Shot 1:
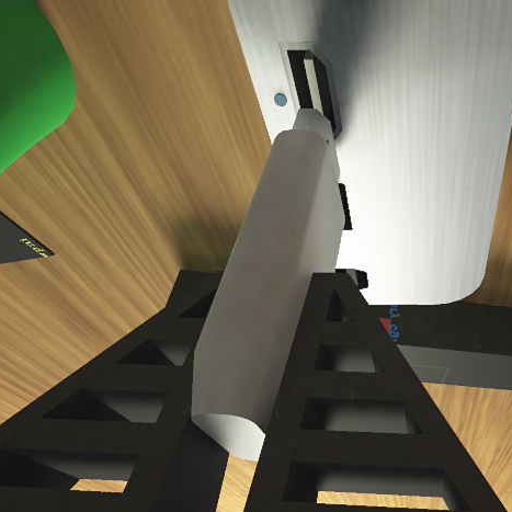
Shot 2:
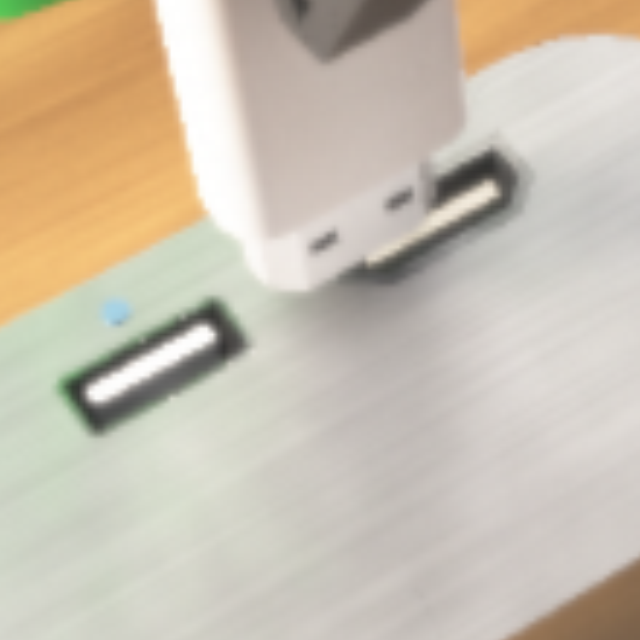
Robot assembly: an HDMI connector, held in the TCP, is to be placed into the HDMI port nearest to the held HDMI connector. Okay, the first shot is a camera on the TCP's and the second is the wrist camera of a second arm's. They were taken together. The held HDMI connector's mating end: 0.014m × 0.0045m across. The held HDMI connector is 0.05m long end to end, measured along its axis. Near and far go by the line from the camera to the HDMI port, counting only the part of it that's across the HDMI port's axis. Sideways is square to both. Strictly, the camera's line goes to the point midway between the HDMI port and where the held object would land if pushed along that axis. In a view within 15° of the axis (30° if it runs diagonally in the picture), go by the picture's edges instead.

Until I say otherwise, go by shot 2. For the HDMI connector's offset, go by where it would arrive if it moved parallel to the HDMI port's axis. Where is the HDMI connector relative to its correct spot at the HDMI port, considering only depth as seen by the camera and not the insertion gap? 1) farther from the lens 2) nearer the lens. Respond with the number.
2

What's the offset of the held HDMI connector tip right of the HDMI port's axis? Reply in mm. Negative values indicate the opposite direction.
-5.8

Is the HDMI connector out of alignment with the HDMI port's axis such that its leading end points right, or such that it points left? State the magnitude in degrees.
right, 1°
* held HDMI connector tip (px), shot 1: (322, 147)
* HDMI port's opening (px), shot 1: (314, 99)
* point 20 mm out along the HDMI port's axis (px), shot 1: (294, 181)
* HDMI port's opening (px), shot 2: (429, 216)
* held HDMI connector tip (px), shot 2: (350, 239)
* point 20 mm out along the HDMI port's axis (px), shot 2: (412, 34)
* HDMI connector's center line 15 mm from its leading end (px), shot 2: (327, 98)
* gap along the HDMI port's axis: 2.9 mm
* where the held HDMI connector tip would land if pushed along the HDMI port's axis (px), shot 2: (353, 263)
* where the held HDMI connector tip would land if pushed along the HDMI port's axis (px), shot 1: (324, 137)
